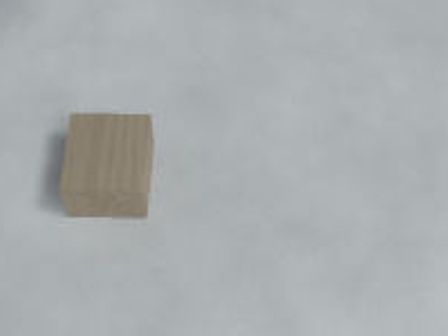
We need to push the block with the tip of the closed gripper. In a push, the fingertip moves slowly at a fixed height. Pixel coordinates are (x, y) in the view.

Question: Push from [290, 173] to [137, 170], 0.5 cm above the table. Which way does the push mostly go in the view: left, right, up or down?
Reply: left

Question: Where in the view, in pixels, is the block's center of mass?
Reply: [108, 165]

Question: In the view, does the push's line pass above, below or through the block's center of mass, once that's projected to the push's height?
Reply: Through it

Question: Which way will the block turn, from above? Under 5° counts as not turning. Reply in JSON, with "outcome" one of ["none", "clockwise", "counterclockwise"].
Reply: {"outcome": "none"}
